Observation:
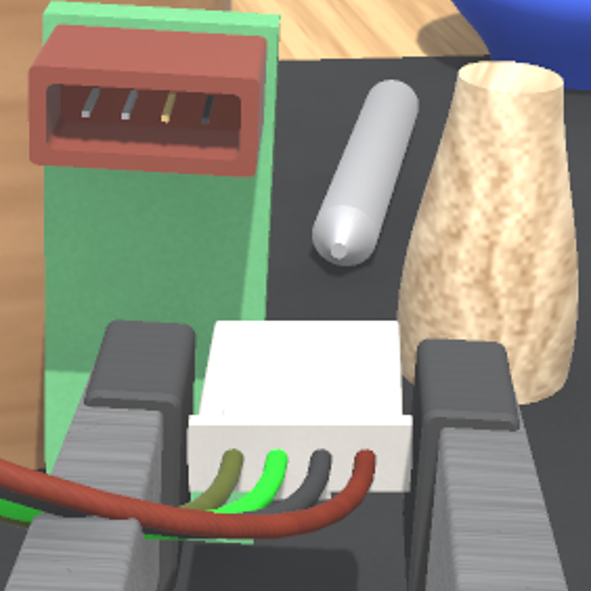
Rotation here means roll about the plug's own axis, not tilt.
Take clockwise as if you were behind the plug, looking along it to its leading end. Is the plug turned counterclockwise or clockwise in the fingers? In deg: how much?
4° counterclockwise
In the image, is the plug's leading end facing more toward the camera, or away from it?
away
